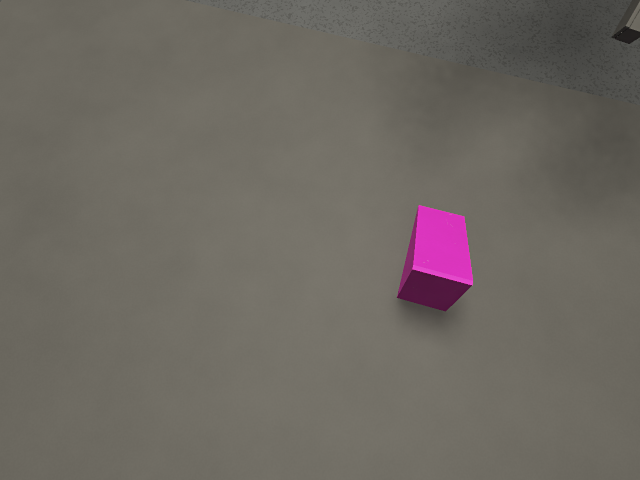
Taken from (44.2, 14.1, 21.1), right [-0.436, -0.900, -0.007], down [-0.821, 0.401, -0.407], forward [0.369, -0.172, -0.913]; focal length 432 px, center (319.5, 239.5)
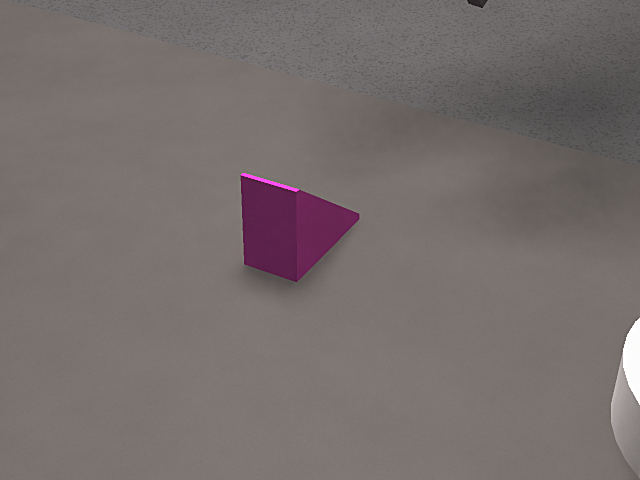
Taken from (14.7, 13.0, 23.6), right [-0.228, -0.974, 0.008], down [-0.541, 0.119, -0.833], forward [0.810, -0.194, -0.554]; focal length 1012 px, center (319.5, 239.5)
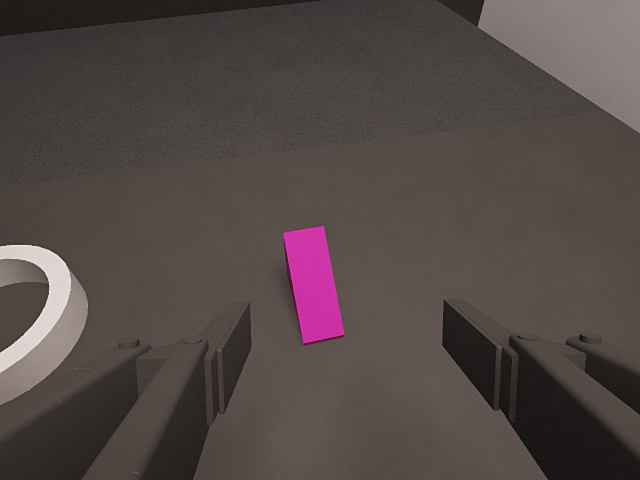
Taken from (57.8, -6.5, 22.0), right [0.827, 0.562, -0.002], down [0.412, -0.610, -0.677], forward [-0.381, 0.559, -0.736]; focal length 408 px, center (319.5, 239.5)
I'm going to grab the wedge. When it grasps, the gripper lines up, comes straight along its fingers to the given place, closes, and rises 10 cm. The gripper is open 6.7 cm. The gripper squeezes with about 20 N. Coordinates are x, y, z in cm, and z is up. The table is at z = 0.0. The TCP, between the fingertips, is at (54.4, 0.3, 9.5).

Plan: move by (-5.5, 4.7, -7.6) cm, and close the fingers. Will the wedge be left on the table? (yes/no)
no
